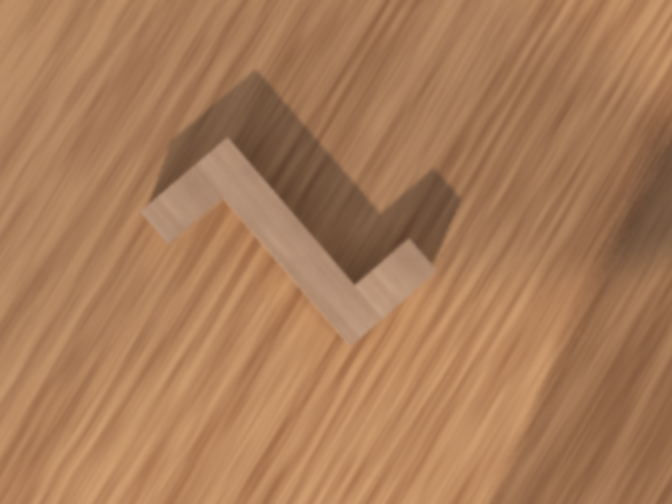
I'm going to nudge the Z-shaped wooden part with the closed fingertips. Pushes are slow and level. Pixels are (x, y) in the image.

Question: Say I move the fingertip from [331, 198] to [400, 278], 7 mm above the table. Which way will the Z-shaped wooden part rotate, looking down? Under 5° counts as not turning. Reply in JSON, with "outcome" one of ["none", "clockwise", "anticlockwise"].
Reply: {"outcome": "clockwise"}
